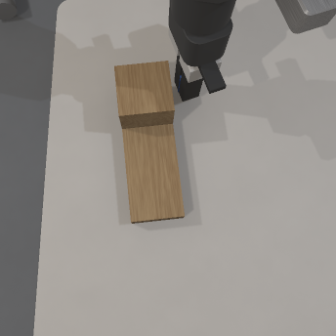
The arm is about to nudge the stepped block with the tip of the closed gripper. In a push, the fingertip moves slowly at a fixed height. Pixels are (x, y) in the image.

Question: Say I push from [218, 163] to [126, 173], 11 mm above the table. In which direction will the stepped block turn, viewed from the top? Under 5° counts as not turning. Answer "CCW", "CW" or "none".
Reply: CW
